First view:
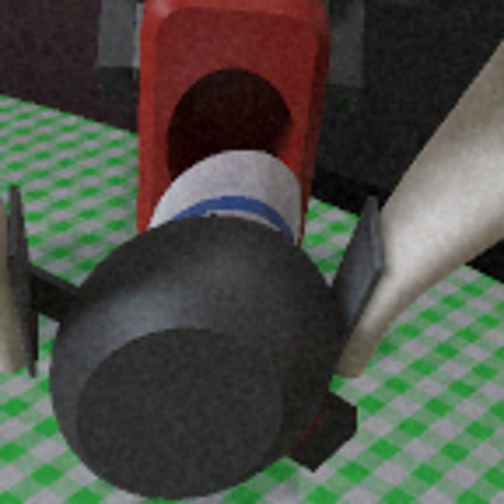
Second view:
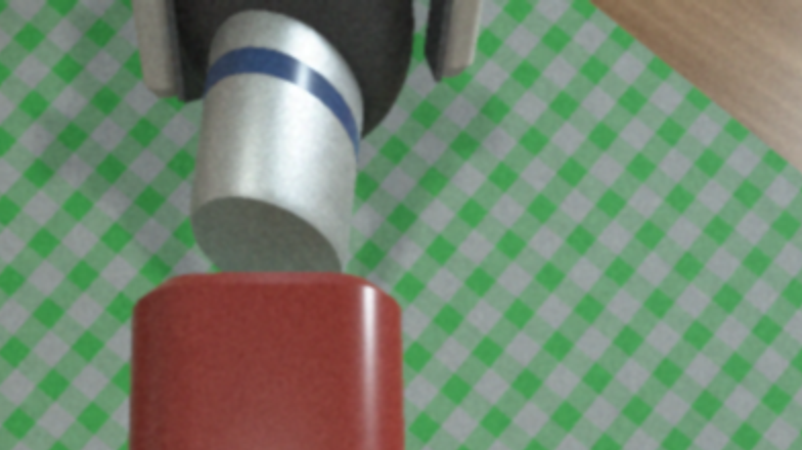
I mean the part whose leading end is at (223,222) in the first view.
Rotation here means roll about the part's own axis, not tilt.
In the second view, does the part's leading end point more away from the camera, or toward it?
Toward
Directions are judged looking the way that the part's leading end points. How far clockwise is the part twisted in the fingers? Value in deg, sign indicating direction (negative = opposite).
27.4
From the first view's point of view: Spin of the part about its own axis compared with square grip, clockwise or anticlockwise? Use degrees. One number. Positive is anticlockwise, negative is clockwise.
-27.4
